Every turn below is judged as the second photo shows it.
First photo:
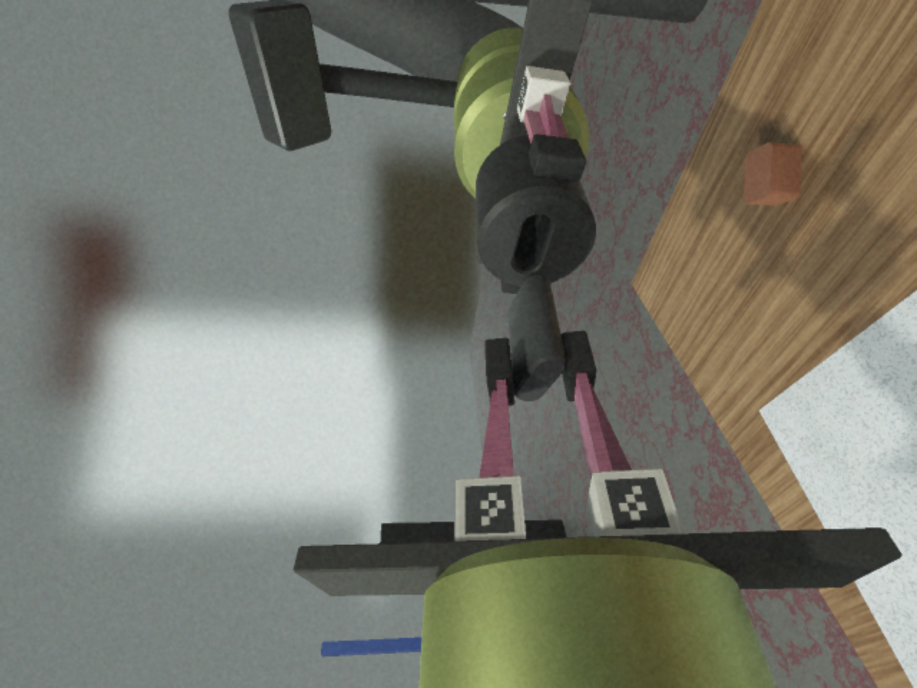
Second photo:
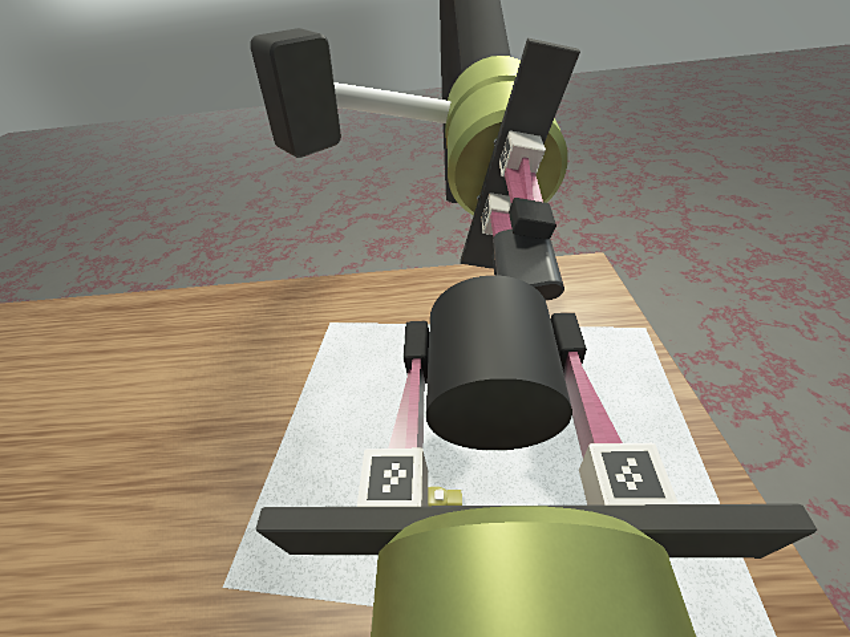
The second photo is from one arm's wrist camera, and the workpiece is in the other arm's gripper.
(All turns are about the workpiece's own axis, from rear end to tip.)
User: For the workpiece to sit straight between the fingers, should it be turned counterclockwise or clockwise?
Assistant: clockwise
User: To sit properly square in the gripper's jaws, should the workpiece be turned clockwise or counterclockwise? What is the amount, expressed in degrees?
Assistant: clockwise, 27 degrees
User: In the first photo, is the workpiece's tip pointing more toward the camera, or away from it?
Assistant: away
